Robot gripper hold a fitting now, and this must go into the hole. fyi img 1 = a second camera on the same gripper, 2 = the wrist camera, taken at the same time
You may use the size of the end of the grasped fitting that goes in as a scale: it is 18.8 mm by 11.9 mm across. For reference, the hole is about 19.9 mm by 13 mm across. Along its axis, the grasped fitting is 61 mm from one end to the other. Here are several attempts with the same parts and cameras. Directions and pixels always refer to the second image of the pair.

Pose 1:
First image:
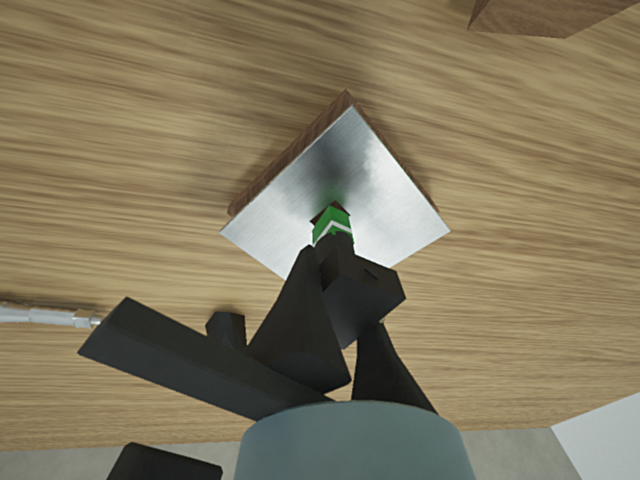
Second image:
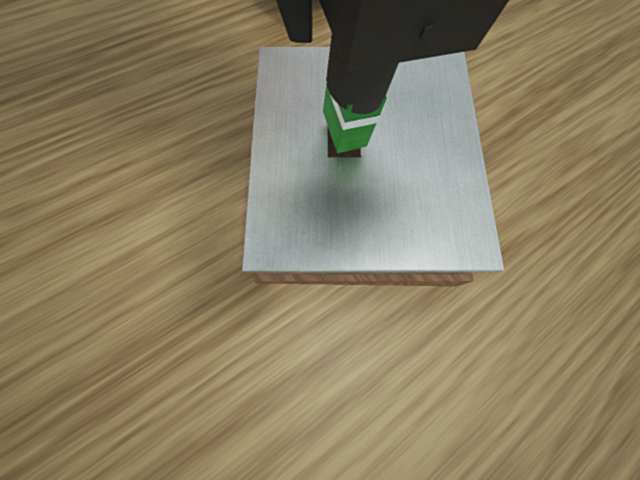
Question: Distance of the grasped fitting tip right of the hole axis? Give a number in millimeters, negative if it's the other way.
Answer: 0

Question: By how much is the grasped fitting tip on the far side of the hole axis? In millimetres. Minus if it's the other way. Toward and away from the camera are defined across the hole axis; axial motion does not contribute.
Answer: 0

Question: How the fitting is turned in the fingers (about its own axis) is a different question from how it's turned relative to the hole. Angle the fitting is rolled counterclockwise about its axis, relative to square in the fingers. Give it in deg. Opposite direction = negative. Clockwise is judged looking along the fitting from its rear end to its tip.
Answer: 16.6

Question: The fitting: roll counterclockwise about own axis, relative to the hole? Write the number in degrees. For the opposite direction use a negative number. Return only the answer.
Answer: 16.6

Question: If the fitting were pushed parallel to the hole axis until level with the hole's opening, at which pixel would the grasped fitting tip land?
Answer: [343, 135]

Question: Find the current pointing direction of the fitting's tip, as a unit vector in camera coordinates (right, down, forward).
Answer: [-0.08, 0.27, 0.96]

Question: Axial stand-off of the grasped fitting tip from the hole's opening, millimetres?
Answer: 3 mm

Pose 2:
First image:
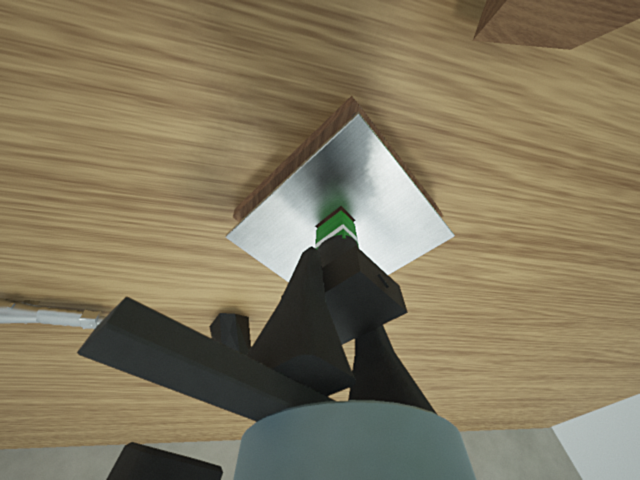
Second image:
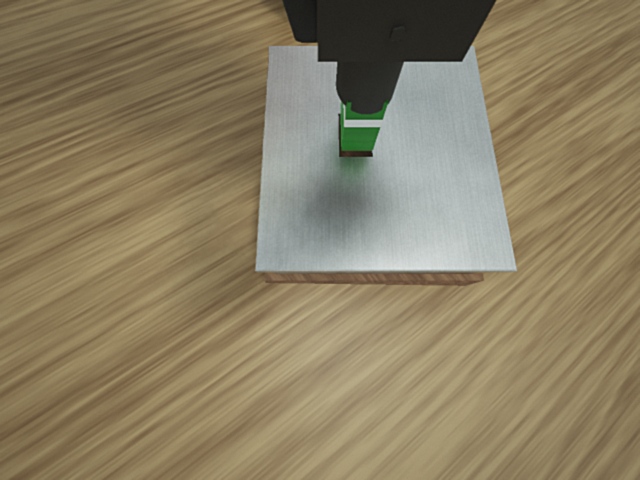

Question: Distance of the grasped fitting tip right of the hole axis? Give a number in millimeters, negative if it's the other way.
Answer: 0

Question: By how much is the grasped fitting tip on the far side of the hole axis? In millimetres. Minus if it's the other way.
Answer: 0

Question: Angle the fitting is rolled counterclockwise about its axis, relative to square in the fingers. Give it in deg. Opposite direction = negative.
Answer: 0.0

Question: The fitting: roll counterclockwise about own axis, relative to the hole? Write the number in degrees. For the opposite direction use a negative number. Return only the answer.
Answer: 0.0

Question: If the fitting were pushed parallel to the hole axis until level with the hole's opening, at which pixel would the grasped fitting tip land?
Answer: [355, 134]

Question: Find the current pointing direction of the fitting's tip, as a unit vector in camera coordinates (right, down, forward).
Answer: [0.00, 0.26, 0.96]

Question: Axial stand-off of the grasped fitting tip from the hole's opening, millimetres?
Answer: 3 mm

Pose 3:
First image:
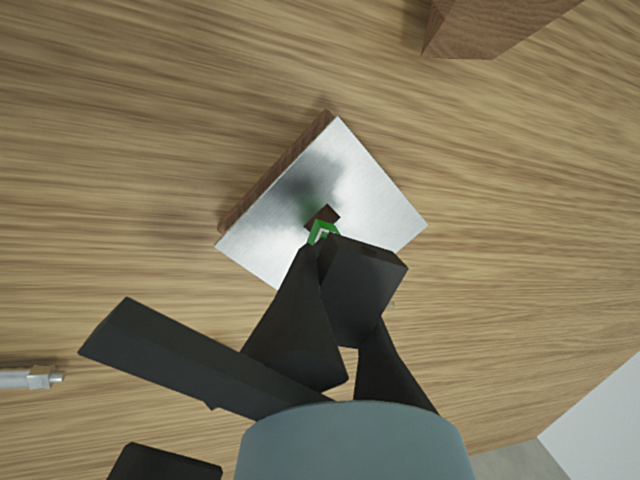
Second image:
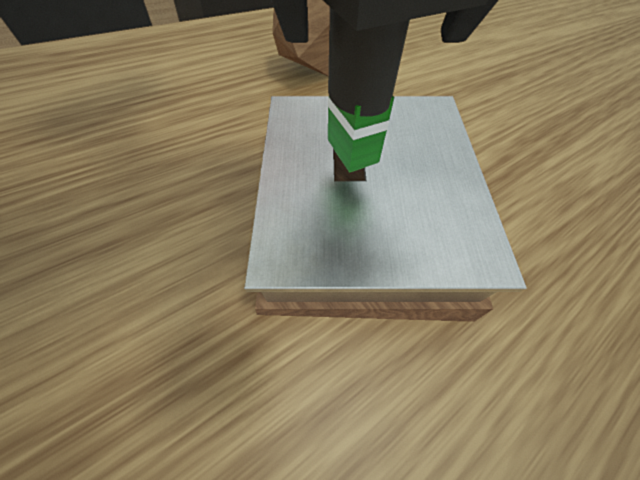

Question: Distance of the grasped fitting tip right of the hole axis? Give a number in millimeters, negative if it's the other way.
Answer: 1

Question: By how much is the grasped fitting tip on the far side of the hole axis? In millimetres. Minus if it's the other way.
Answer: -5

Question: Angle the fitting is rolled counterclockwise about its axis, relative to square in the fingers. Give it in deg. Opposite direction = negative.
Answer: 23.2

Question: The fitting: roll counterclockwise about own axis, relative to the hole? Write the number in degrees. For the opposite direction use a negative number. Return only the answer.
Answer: 23.2

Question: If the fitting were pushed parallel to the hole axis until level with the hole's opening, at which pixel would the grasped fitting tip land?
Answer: [349, 173]

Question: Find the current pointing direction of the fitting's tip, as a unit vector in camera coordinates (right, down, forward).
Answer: [0.00, 0.53, 0.85]

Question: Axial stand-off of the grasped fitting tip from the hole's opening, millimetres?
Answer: 11 mm

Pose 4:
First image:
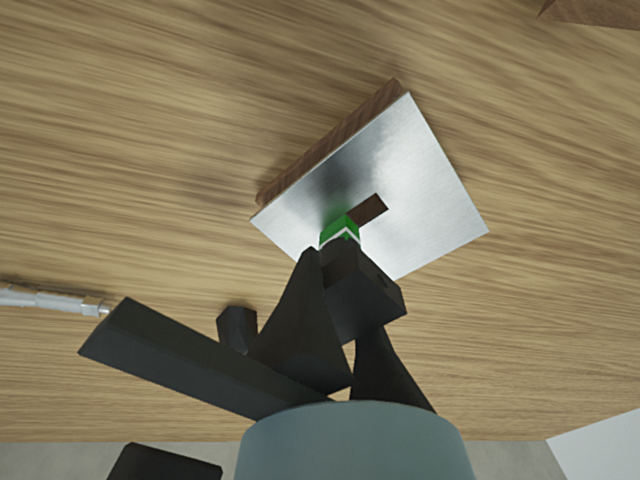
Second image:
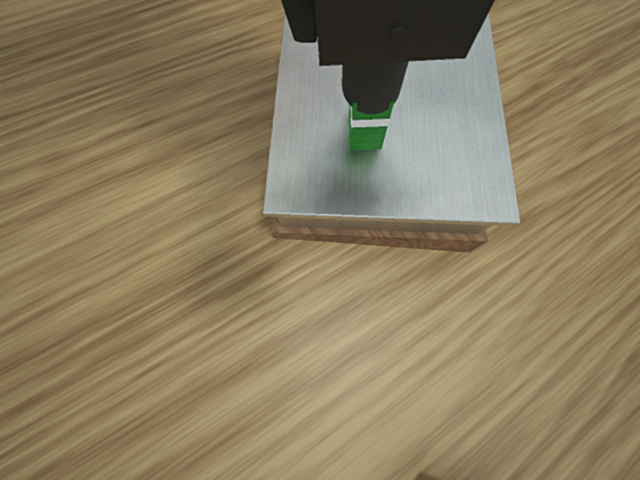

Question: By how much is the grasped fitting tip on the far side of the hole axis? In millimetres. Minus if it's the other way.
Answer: -18

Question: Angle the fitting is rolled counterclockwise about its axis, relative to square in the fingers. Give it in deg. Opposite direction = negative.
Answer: 0.0

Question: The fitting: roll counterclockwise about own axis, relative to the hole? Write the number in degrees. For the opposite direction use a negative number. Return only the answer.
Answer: 2.8

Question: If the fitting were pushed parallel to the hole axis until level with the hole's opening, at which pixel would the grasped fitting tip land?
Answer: [364, 130]

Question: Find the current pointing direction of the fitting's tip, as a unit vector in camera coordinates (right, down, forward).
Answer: [0.06, 0.26, 0.96]

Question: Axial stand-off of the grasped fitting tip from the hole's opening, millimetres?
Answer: 0 mm

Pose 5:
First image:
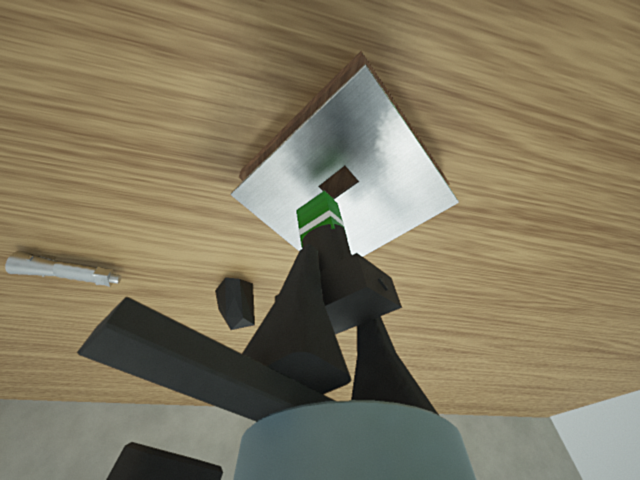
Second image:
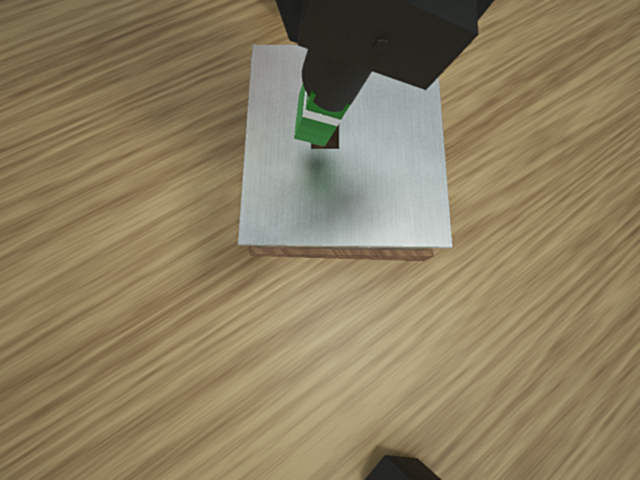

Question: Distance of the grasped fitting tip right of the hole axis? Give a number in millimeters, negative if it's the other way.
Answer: -6

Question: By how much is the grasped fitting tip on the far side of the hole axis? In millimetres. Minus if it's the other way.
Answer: -9

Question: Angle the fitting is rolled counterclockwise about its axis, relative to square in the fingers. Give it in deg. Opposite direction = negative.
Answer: -4.7

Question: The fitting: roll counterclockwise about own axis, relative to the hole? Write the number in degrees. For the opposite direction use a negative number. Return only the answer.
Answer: -4.0

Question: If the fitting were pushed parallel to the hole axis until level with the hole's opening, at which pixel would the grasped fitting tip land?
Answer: [312, 148]

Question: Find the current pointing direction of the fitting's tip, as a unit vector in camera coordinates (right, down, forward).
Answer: [-0.30, 0.19, 0.93]

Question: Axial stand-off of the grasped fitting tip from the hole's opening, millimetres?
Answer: 19 mm

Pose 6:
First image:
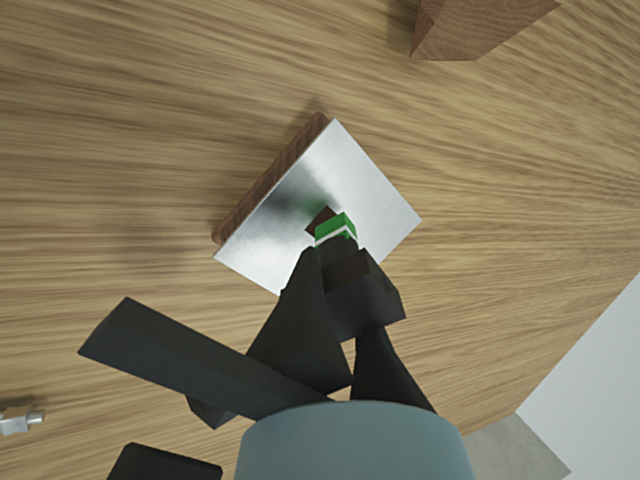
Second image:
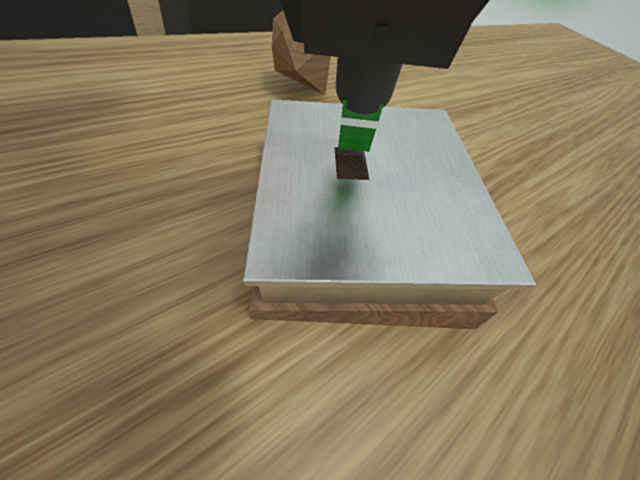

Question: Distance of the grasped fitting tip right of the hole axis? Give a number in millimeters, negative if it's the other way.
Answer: -1

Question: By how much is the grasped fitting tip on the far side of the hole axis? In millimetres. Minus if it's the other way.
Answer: 5

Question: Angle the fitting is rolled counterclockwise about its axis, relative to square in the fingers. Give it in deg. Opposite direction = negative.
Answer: -7.9

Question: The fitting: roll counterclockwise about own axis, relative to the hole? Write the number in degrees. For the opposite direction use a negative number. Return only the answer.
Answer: -8.4

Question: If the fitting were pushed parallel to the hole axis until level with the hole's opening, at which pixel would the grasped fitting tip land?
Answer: [350, 155]

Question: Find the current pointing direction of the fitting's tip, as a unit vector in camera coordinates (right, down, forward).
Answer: [0.00, 0.26, 0.96]

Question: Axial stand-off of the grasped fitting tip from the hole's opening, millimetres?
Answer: 12 mm
